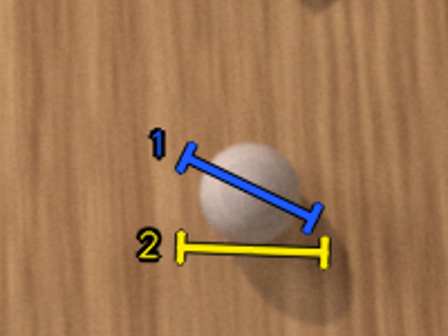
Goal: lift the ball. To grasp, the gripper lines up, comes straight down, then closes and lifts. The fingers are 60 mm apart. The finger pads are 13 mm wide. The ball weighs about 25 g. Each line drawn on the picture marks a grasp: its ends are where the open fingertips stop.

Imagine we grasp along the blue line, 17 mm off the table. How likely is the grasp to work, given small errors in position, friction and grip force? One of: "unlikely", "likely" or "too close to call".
likely
